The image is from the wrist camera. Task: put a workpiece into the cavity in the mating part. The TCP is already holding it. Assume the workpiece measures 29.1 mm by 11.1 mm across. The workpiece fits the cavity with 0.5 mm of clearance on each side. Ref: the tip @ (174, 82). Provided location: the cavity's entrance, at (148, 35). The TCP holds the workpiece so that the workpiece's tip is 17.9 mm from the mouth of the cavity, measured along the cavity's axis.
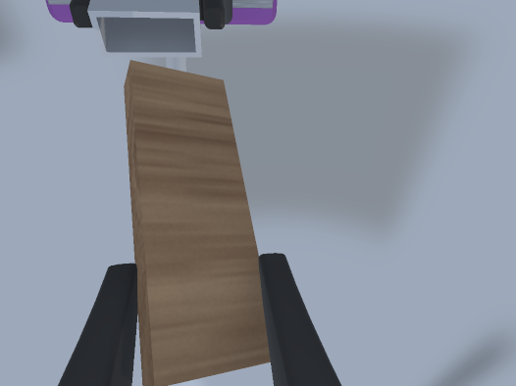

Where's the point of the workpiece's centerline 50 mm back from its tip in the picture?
(194, 228)

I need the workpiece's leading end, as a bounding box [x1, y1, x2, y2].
[123, 59, 223, 101]

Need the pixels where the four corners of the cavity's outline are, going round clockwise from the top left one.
(96, 17), (193, 18), (196, 52), (106, 52)

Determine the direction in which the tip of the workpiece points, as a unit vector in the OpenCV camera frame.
[-0.19, -0.90, 0.38]

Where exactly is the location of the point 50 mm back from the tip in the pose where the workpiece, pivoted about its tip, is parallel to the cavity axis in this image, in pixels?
(172, 214)

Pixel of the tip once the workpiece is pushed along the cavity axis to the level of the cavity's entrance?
(175, 49)

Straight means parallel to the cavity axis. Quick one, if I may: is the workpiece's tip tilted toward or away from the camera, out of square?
Toward

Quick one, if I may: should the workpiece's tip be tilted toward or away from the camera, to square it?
Away

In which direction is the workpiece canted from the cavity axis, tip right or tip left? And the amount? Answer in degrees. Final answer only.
Left, 7°

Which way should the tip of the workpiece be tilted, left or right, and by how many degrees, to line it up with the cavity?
Right, 7 degrees

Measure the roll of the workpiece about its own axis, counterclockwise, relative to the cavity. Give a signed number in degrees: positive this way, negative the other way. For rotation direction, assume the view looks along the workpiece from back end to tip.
-22

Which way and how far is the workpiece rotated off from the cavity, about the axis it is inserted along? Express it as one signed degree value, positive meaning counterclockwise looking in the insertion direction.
-22°

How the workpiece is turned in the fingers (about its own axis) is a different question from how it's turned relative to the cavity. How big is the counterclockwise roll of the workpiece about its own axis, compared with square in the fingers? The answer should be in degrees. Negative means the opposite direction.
-22

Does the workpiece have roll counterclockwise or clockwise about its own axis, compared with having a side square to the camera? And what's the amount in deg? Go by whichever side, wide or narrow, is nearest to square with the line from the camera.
Clockwise, 21°

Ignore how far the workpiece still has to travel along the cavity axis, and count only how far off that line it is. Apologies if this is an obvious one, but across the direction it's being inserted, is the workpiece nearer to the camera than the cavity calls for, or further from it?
further

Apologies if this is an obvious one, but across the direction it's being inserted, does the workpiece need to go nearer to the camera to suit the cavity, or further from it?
nearer

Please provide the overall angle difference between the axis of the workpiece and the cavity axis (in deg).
11°
